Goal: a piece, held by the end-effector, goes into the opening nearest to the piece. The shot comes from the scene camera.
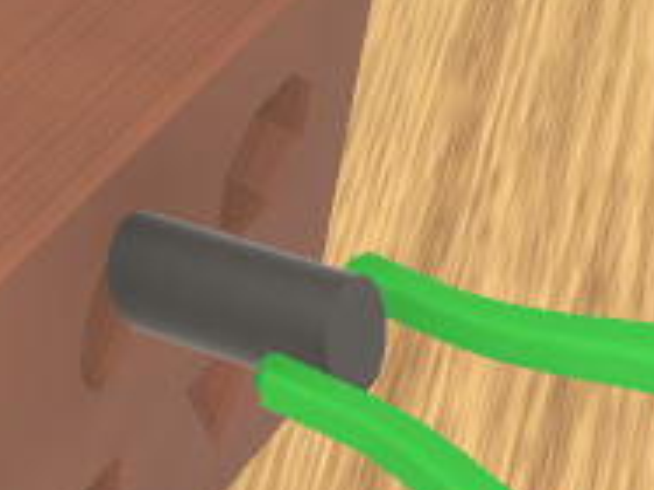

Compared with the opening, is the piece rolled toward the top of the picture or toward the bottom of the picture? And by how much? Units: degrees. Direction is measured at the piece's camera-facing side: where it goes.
down, 32°

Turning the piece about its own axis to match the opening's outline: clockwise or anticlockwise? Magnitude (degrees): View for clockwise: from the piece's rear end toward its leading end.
clockwise, 32°

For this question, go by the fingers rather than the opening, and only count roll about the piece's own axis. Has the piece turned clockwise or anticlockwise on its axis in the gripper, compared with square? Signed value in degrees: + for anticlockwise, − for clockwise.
32

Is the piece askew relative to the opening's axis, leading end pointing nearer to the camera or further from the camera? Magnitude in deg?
further, 4°

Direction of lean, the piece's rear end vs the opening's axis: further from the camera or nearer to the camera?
nearer
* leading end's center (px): [143, 271]
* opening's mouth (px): [112, 315]
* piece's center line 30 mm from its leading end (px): [314, 324]
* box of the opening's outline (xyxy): [81, 236, 142, 391]
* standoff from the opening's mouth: 2 mm
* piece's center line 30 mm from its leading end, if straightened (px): [305, 355]
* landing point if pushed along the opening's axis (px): [132, 265]
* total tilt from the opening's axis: 10°
